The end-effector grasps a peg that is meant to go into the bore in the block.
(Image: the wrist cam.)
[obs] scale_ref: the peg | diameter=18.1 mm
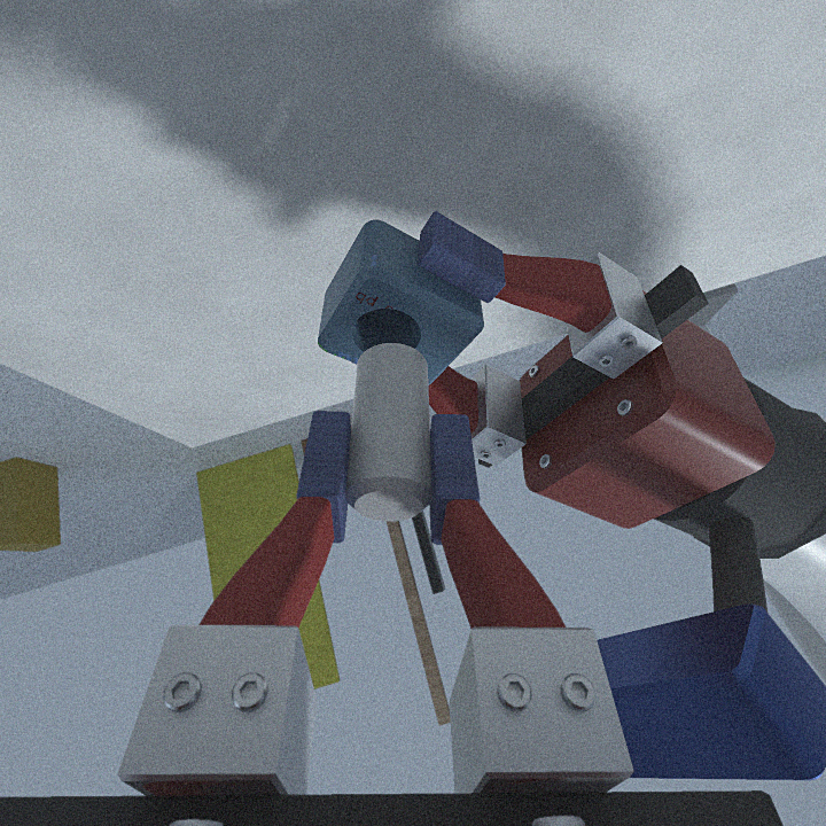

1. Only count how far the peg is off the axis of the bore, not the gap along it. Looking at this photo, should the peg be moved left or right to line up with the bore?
It should be moved left.

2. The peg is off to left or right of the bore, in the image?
Right
